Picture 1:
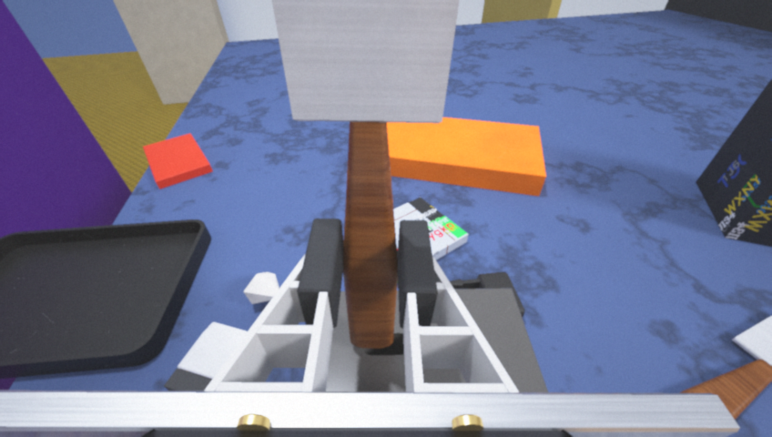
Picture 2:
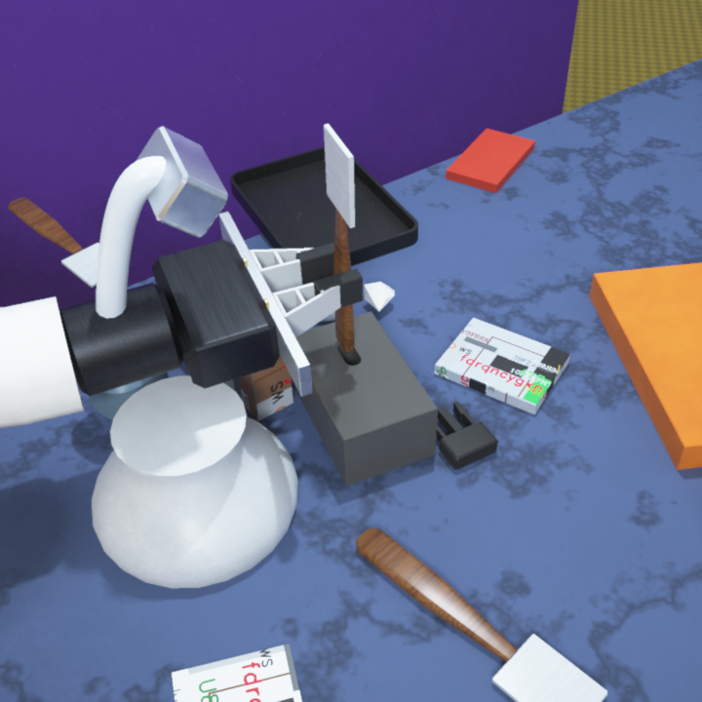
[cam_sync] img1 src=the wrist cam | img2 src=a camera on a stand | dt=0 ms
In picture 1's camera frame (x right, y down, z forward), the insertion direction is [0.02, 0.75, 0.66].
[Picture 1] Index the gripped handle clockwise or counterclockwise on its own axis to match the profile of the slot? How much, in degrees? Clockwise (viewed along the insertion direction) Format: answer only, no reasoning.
0°

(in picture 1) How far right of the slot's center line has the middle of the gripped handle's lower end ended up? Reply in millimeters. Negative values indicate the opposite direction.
-6

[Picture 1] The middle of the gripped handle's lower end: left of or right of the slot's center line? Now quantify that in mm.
left, 6 mm

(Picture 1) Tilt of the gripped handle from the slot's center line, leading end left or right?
left

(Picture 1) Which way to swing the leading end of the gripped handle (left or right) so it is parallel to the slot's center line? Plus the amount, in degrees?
right, 2°

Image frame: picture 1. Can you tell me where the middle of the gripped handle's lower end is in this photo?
(371, 343)

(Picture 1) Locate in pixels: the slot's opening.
(386, 344)

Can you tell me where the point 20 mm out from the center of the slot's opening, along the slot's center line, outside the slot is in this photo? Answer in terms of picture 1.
(384, 316)

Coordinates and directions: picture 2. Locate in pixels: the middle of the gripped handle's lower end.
(345, 346)

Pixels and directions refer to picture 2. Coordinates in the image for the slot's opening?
(349, 353)

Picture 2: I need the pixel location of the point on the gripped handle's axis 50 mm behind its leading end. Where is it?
(343, 279)

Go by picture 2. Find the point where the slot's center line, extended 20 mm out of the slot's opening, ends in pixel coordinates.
(348, 327)

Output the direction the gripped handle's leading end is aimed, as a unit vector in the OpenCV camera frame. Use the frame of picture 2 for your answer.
[0.02, 0.70, 0.71]

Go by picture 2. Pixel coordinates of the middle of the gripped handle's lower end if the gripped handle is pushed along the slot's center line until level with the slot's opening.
(345, 347)

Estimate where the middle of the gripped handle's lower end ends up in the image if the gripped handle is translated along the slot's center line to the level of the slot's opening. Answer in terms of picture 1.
(371, 344)

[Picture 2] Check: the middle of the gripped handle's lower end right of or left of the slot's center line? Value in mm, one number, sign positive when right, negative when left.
-2
